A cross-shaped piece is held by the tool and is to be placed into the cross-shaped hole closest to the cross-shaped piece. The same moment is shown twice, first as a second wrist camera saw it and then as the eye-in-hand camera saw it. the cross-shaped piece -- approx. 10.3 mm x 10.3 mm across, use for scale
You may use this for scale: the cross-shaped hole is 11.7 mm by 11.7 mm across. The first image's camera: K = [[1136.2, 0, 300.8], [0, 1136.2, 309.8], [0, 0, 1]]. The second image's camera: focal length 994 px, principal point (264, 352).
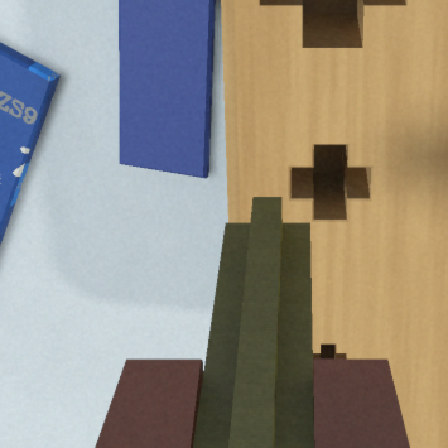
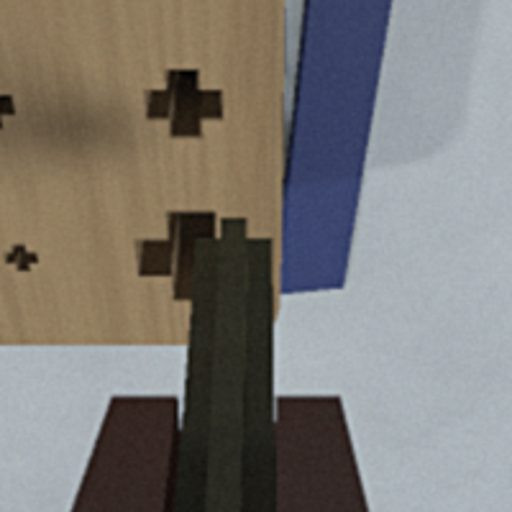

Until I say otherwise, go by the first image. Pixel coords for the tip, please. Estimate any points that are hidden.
(268, 236)
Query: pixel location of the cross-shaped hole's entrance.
(330, 183)
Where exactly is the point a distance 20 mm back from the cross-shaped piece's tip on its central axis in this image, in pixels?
(263, 314)
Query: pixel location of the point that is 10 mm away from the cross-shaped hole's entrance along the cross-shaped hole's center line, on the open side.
(332, 210)
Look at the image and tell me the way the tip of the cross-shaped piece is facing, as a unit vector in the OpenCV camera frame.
[0.00, -0.47, 0.88]
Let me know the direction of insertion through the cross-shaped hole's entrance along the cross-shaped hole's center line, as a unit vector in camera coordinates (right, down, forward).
[0.00, -0.47, 0.88]
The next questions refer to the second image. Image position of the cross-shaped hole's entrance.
(183, 105)
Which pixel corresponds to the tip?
(234, 248)
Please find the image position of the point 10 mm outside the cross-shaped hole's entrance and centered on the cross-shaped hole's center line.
(179, 141)
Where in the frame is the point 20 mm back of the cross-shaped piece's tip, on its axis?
(231, 352)
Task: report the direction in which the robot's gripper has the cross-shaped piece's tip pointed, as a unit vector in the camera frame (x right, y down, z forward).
[0.00, -0.70, 0.71]
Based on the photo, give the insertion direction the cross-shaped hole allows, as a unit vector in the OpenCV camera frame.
[0.00, -0.70, 0.71]
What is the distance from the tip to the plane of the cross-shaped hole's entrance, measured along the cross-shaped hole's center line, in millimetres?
28.6
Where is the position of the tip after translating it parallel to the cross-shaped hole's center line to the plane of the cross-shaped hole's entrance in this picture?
(238, 132)
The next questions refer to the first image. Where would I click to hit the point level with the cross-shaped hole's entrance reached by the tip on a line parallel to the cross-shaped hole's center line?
(273, 153)
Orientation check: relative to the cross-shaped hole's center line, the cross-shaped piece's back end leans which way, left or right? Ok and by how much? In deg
0.0°
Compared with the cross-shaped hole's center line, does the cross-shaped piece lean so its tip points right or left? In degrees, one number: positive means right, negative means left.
0.0
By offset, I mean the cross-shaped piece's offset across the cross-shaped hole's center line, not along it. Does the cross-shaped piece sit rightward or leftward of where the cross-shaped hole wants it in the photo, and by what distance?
Leftward, 8.3 mm
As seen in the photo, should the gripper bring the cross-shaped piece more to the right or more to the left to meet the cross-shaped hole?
It should bring it more to the right.
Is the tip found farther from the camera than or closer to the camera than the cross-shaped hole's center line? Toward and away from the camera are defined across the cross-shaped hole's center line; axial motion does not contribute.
closer
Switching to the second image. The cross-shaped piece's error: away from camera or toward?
Away from the camera.
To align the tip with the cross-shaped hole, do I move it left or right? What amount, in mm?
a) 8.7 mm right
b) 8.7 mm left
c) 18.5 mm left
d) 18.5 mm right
b
